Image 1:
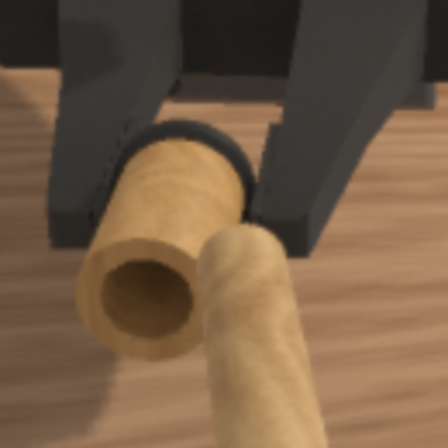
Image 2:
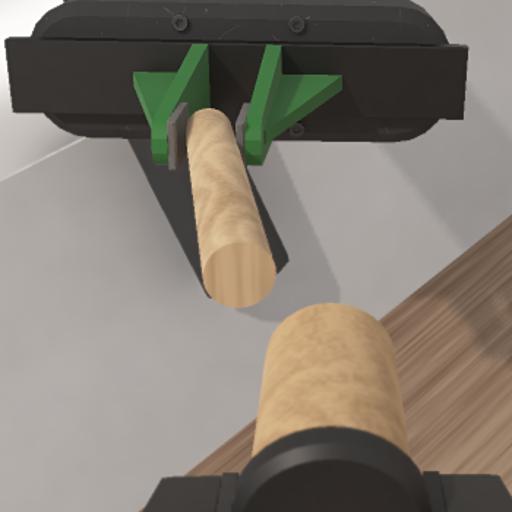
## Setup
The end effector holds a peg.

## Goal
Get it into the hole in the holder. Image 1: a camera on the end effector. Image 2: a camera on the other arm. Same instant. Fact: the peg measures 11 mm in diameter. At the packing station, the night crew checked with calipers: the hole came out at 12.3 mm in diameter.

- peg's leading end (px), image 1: (241, 264)
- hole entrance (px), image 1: (146, 301)
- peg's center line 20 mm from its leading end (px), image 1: (255, 351)
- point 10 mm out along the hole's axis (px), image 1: (132, 342)
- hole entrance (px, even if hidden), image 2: (330, 361)
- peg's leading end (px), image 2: (239, 275)
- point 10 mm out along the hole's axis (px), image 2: (330, 327)
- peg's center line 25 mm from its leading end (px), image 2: (226, 214)
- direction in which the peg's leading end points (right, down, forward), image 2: [0.20, 0.36, -0.91]
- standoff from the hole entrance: 7.4 mm
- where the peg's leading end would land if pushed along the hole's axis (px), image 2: (234, 297)
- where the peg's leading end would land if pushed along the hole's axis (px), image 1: (247, 235)
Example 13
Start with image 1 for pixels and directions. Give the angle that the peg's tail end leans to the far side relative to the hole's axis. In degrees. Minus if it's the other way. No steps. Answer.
-4
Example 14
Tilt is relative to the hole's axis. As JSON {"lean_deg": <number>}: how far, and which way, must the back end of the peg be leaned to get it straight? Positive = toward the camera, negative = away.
{"lean_deg": -4}
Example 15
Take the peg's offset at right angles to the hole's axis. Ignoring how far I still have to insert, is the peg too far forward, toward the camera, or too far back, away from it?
It's too far forward.
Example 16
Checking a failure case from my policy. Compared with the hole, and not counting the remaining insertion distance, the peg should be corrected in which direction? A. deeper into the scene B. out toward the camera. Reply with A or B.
A
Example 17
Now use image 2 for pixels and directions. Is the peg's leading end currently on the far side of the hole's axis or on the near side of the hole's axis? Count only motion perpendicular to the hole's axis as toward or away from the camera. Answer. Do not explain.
near side
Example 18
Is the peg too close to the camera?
Yes.
